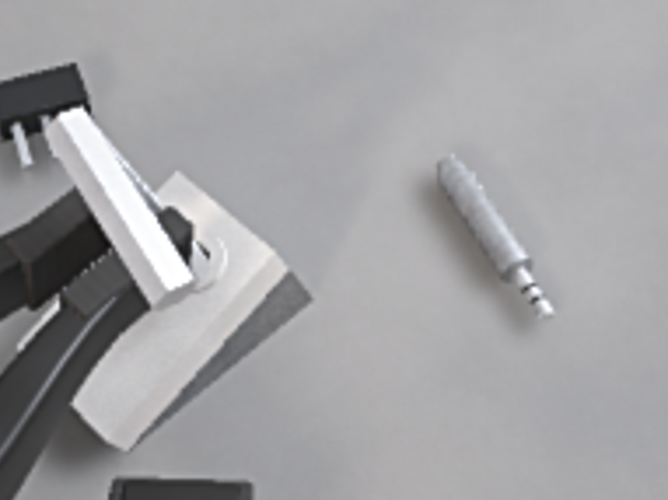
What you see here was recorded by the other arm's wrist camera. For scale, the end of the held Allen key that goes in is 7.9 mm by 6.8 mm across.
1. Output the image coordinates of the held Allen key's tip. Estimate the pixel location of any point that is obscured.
(193, 268)
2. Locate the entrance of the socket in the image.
(192, 259)
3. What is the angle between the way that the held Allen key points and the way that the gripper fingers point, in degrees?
67 degrees
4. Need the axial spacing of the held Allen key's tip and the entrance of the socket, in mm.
3.0 mm
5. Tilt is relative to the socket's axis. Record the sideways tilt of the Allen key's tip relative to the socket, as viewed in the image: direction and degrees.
Left, 7°
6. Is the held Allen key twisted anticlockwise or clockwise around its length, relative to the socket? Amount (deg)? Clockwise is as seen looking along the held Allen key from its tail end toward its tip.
Clockwise, 14 degrees
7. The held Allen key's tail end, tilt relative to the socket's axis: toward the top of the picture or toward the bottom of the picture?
Down
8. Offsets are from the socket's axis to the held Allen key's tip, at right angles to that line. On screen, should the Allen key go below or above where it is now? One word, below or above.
above
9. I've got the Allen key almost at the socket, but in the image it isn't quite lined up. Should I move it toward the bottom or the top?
top
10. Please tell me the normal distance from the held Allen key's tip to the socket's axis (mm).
3.5 mm
